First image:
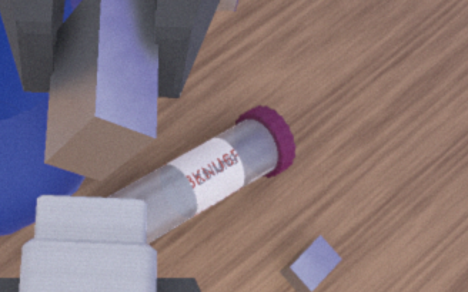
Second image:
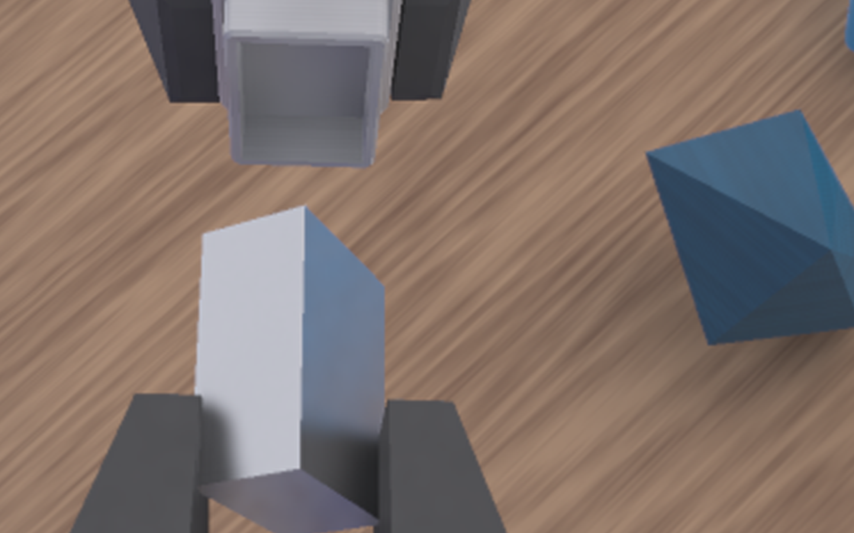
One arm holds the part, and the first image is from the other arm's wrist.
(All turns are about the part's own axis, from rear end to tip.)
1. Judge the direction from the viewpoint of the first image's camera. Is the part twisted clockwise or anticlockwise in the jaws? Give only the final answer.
clockwise
